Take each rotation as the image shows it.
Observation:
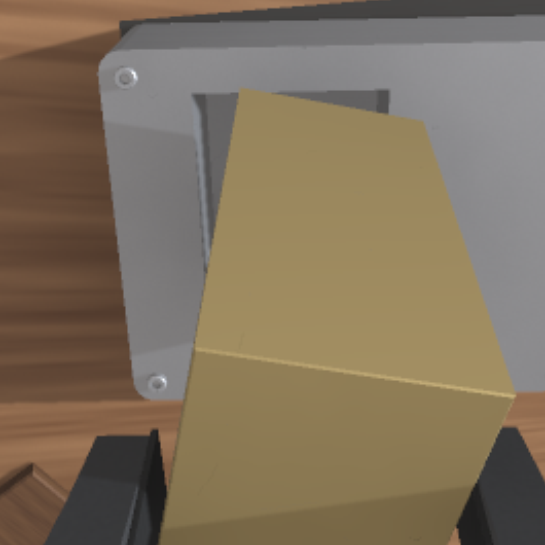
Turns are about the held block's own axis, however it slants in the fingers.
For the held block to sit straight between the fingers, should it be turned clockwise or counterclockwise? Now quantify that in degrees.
counterclockwise, 13 degrees
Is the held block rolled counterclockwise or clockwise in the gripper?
clockwise
